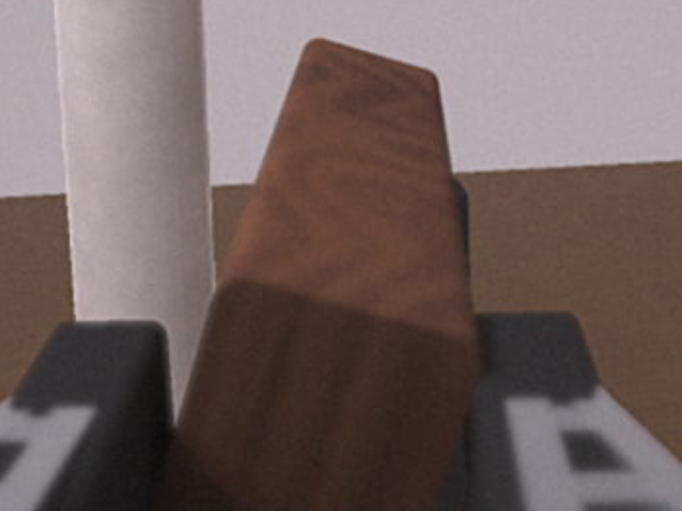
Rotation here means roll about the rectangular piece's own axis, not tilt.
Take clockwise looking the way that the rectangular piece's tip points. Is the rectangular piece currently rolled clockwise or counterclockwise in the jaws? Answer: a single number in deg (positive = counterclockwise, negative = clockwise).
-18
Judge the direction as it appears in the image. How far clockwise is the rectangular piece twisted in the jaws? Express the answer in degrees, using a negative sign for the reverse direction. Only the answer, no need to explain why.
18
